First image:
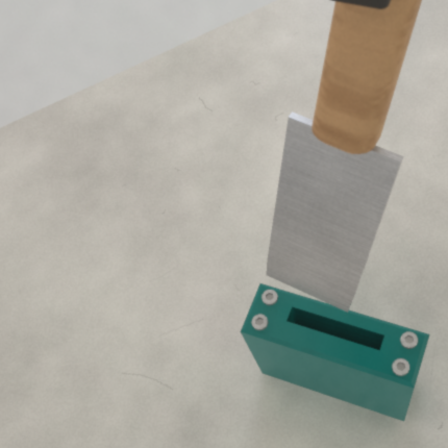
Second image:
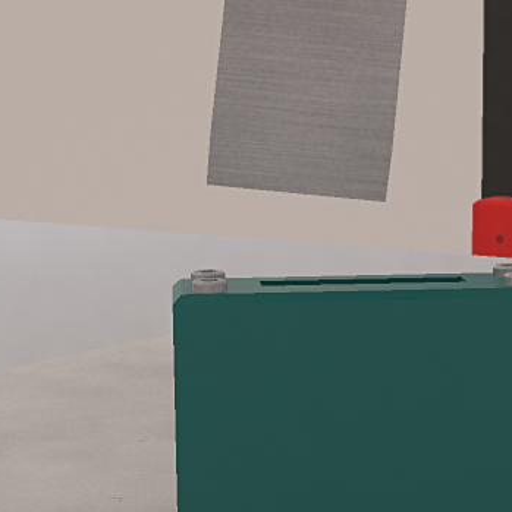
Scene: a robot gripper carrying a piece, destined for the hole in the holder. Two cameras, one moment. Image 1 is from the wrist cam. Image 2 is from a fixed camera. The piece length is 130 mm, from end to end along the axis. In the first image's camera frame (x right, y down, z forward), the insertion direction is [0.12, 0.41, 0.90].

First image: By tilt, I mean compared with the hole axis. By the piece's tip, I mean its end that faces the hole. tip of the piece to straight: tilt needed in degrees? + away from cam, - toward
+11°
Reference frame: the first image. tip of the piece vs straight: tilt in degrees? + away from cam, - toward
-11°
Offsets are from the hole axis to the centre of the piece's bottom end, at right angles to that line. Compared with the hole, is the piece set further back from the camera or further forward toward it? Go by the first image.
Further back
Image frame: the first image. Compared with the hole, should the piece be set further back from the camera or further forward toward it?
Further forward
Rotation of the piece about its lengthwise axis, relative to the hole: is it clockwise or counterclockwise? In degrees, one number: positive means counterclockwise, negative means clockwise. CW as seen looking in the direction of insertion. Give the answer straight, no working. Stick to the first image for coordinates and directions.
-5
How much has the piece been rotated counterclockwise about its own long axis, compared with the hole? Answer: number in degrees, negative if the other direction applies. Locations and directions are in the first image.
-5
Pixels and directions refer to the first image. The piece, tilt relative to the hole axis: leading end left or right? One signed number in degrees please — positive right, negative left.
-14
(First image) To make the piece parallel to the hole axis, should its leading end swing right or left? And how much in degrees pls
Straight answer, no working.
Right, 14°
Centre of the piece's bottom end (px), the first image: x=307, y=292
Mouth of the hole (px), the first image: x=334, y=328
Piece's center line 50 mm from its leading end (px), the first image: x=336, y=174
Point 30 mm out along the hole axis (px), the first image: x=330, y=292
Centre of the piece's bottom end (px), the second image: x=295, y=192
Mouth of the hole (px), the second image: x=362, y=281
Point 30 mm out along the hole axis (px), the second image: x=362, y=81
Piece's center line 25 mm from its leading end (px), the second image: x=312, y=33
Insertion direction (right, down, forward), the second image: [0.01, 0.98, 0.19]
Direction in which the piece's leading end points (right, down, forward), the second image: [-0.10, 0.99, -0.10]
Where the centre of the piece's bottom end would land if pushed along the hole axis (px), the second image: x=296, y=278
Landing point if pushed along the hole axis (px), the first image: x=310, y=307
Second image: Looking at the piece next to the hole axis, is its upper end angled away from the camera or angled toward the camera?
Away
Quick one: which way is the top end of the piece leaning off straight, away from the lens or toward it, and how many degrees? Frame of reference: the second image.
Away from the lens, 17°
